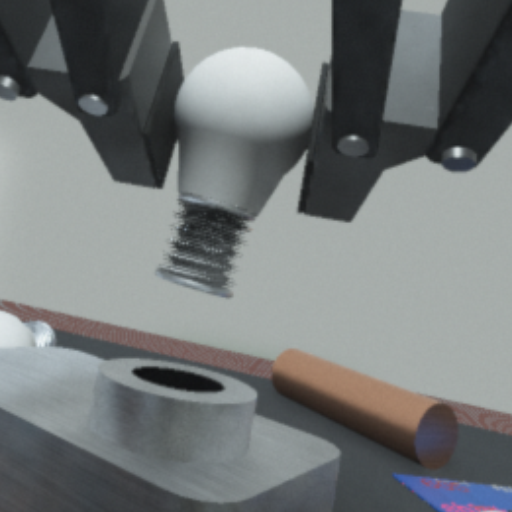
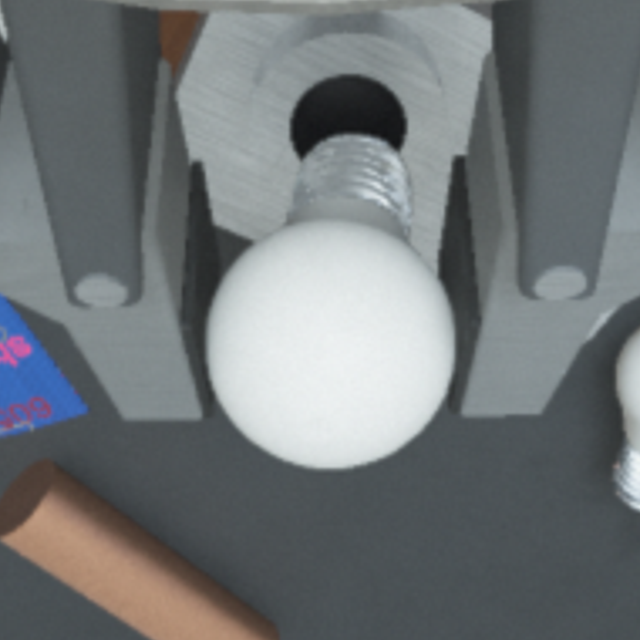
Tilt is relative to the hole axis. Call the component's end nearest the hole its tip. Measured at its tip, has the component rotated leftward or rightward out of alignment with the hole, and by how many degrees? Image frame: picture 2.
Rightward, 6°
